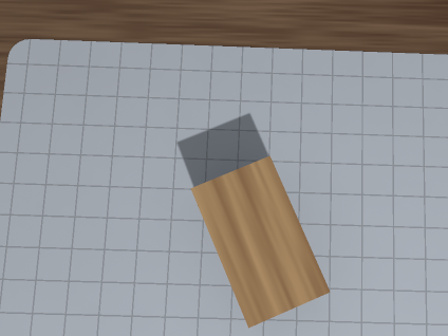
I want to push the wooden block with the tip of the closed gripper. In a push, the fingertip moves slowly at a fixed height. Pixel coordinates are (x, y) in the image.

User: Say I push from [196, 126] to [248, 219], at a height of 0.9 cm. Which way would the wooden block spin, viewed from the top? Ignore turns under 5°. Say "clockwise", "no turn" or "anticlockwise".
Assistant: no turn
